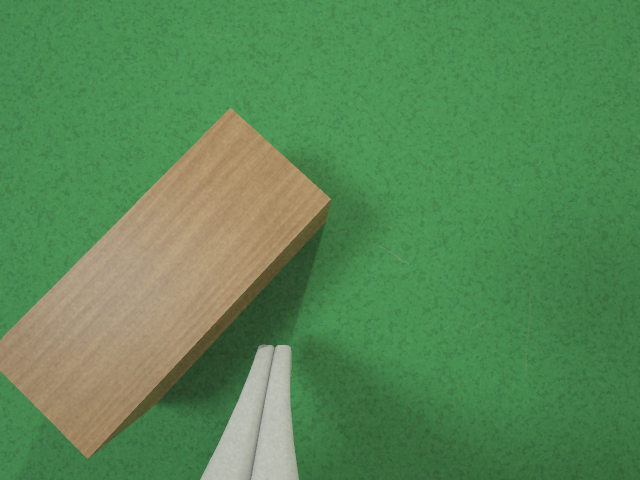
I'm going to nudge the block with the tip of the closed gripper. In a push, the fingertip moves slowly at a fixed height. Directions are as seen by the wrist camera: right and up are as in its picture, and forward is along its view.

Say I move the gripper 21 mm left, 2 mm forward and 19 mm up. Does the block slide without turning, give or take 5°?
Yes.

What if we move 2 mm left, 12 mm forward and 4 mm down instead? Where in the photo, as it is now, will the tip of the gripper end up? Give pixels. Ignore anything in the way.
[272, 356]

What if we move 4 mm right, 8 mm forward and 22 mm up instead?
[293, 272]

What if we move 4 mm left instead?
[261, 356]

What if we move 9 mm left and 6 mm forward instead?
[248, 349]

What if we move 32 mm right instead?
[390, 356]
